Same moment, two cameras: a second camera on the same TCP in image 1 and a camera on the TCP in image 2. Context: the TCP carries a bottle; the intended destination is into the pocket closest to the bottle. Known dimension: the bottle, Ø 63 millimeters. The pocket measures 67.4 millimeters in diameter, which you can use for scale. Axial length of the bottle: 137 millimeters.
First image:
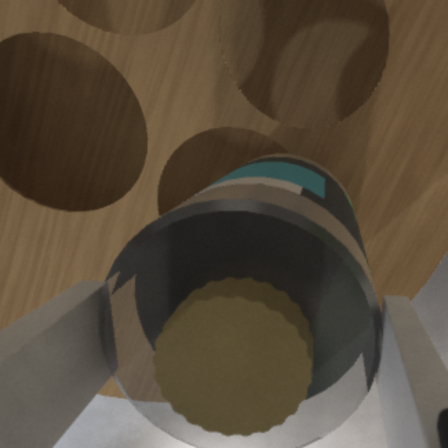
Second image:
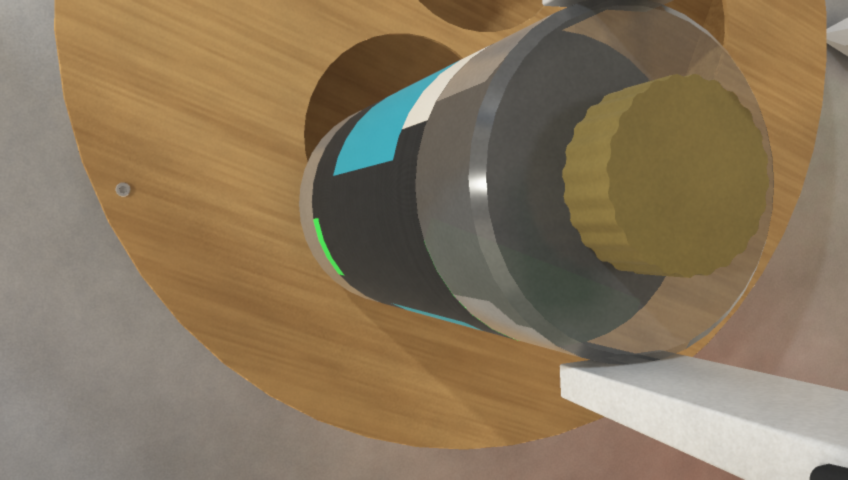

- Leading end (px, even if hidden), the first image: [285, 227]
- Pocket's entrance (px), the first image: [236, 208]
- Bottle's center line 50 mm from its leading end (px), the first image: [274, 256]
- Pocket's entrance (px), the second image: [405, 137]
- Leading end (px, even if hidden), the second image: [394, 204]
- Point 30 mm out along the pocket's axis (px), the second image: [437, 134]
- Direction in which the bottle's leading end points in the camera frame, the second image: [-0.37, -0.01, 0.93]
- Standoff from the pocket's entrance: 6.1 mm
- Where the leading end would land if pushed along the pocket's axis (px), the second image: [388, 203]
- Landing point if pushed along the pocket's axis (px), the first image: [285, 224]

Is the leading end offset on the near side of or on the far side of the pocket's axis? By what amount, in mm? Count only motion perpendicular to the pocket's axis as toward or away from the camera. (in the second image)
Near side, 5.0 mm

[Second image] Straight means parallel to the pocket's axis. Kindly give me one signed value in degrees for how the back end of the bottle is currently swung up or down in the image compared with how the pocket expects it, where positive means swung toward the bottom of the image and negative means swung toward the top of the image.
-5°

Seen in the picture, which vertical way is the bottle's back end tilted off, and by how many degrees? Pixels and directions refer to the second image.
Up, 5°

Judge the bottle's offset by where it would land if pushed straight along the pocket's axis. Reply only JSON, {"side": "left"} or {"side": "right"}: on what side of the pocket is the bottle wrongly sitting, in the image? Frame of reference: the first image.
{"side": "right"}

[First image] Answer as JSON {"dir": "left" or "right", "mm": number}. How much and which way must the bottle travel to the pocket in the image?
{"dir": "left", "mm": 21.1}

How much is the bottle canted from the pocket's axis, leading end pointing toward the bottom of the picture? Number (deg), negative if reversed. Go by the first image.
3

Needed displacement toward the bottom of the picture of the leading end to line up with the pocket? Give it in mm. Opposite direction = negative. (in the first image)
-8.0
